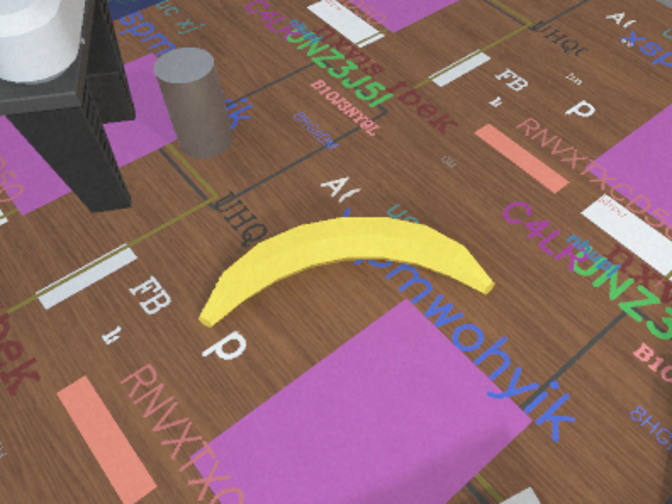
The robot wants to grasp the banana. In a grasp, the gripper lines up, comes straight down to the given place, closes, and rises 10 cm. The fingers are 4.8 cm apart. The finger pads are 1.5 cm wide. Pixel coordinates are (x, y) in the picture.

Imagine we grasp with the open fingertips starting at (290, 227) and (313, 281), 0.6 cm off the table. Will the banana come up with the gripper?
Yes.
